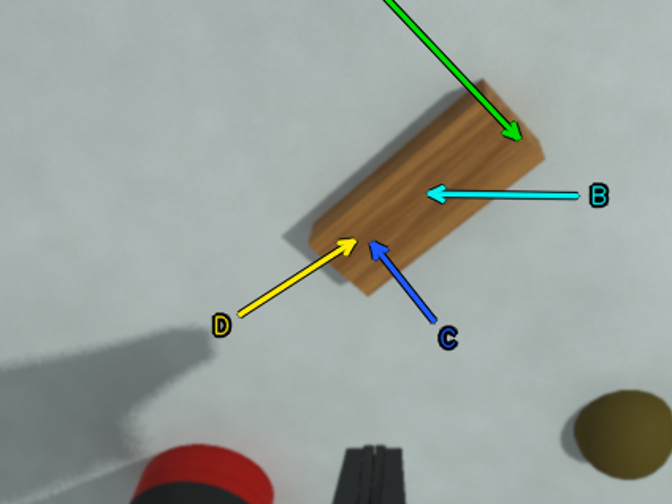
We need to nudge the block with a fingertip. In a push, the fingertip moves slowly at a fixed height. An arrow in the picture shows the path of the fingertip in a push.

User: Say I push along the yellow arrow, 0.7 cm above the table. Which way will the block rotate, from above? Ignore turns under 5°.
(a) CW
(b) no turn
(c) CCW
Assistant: b
